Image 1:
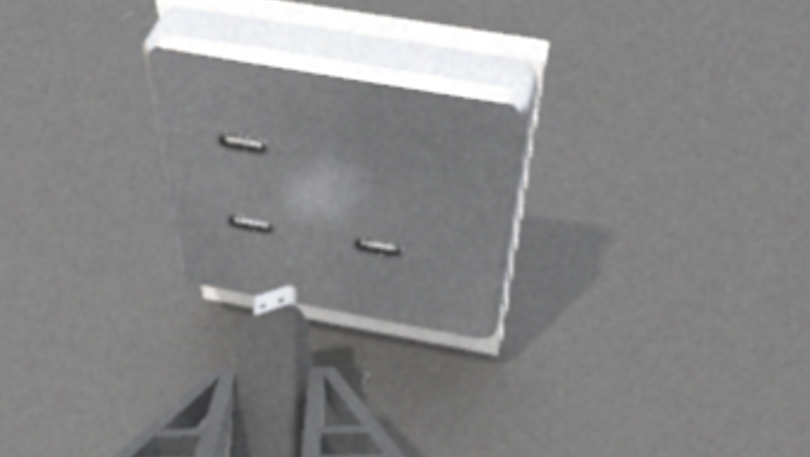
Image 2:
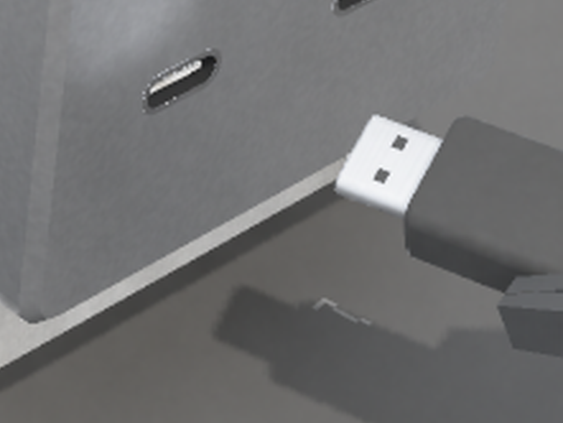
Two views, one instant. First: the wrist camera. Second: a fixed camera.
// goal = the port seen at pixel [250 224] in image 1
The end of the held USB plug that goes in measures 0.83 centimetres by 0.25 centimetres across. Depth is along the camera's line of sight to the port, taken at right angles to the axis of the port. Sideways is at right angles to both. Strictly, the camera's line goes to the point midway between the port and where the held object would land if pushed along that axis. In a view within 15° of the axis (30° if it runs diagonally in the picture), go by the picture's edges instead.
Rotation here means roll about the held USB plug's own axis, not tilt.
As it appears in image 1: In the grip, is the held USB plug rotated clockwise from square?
no
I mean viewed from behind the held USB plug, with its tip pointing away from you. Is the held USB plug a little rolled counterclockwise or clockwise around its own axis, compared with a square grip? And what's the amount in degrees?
counterclockwise, 23°
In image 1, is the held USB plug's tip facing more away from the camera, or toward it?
away
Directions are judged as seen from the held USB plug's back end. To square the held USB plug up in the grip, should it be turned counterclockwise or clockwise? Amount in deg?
clockwise, 23°
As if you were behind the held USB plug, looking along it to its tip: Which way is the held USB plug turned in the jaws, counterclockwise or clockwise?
counterclockwise
